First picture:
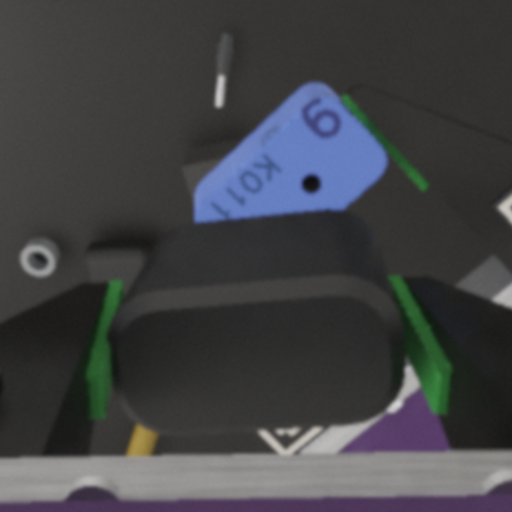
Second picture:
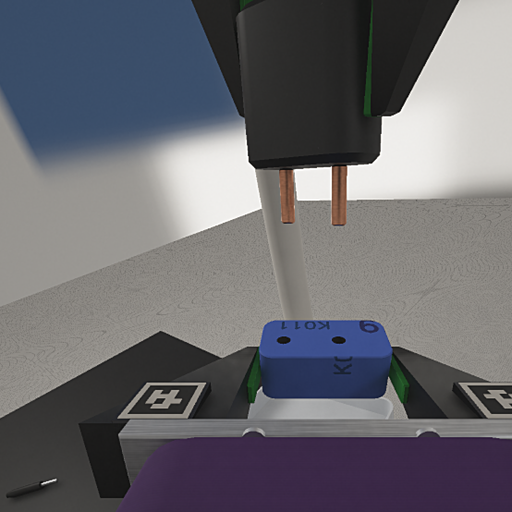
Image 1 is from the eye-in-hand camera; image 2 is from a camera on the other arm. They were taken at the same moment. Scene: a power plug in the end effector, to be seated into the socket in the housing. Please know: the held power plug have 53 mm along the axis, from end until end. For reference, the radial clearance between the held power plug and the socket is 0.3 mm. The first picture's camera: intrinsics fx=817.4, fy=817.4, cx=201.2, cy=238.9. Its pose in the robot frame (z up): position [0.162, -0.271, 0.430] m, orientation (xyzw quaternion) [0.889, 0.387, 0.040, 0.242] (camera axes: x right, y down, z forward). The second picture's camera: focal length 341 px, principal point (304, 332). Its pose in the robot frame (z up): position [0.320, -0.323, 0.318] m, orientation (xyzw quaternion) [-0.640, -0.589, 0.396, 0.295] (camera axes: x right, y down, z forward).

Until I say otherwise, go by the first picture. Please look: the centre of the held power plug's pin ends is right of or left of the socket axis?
Left
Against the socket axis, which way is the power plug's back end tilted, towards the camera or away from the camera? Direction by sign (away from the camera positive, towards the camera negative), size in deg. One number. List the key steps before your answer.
Tip at (269, 245)
50 mm back along its center line: (253, 355)
If it were straight, that would be at (297, 382)
The difference has a component of 34.3 px towards the camera
At about 6.56 px/mm, that's 34.3 / 6.56 = 5.2 mm
Its back end leans asin(5.2 / 50) = 6° that way, so its tip points away from the camera
Answer: -6
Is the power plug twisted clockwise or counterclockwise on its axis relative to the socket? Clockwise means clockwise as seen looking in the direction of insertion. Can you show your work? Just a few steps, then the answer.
Across its tip, its midline runs from (209, 250) to (330, 239)
Matched to the socket, that would run from (225, 283) to (315, 205)
So it's rolled about 36° clockwise
Answer: Clockwise
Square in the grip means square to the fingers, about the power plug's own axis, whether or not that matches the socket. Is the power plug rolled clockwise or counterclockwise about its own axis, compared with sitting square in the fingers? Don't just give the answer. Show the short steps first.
Across its tip, its midline runs from (209, 250) to (330, 239)
Square in the fingers, that would run from (209, 244) to (330, 246)
So it's rolled about 7° counterclockwise
Answer: Counterclockwise
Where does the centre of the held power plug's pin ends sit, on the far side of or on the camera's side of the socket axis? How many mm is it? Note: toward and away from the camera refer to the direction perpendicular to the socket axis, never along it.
Camera's side, 7.3 mm
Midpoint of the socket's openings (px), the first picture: (281, 211)
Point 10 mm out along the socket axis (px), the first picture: (285, 225)
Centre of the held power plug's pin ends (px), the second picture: (312, 224)
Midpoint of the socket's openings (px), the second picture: (311, 340)
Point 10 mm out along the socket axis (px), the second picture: (311, 314)
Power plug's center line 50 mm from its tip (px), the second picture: (308, 16)
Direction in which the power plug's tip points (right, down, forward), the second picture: [0.03, 0.92, 0.40]
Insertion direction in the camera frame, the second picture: [0.00, 0.85, 0.52]
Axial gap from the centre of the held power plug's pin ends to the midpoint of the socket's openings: 37.1 mm
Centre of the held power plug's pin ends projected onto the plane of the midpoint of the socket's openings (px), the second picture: (311, 327)
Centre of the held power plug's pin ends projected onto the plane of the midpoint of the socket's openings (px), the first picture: (257, 186)
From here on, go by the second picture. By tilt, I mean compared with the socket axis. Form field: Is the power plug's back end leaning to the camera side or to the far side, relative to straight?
The back end leans 8° to the far side.
